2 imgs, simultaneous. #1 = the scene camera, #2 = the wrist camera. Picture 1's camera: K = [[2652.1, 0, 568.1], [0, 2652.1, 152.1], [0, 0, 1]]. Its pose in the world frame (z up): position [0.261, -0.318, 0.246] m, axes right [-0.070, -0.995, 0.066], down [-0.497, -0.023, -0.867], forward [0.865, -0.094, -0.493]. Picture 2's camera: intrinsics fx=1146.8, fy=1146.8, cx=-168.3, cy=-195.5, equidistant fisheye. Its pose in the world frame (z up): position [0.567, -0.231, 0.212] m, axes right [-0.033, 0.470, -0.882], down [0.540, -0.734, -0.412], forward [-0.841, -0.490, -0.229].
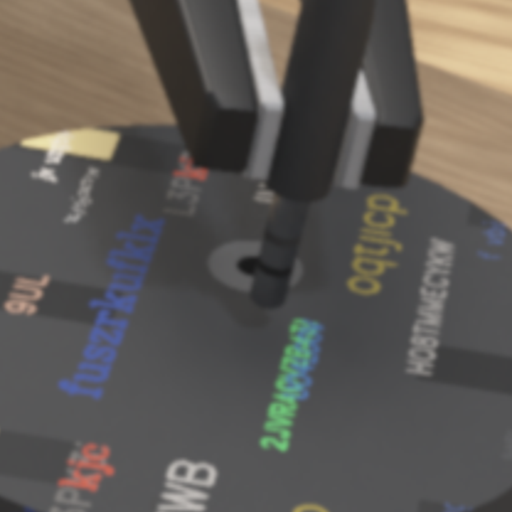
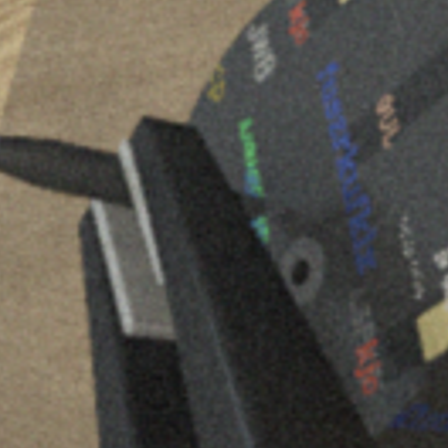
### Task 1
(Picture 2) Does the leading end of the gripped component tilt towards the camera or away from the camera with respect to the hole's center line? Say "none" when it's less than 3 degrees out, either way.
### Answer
towards
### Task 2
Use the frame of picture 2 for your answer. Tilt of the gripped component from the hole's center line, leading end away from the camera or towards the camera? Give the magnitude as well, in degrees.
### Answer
towards, 5 degrees
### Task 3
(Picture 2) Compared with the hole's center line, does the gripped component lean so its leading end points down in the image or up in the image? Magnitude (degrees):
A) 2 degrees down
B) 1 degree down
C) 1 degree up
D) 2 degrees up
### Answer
D
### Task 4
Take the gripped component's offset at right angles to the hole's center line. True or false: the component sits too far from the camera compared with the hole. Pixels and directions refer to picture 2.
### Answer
True
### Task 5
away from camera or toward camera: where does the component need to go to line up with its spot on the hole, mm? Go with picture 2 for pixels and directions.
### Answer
toward camera, 8.3 mm
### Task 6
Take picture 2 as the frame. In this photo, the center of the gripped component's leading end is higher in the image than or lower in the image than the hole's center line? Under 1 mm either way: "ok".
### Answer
higher
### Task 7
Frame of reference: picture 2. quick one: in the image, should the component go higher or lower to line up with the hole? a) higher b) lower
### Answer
b
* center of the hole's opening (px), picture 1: x=255, y=266
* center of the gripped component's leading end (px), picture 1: x=266, y=301
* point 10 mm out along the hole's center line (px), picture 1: x=266, y=181
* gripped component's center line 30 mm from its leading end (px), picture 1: x=331, y=36
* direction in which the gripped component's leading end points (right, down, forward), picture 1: [-0.25, 0.83, 0.50]
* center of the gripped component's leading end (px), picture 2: x=260, y=208
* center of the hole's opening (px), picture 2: x=300, y=272
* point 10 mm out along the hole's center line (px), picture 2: x=242, y=260
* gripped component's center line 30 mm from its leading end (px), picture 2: x=64, y=167
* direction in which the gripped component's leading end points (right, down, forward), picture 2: [0.95, 0.29, 0.10]
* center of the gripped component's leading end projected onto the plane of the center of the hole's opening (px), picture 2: x=278, y=213
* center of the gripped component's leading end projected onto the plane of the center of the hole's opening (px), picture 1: x=262, y=329
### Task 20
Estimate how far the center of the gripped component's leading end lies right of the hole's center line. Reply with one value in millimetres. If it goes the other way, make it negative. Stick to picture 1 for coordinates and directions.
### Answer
1.5
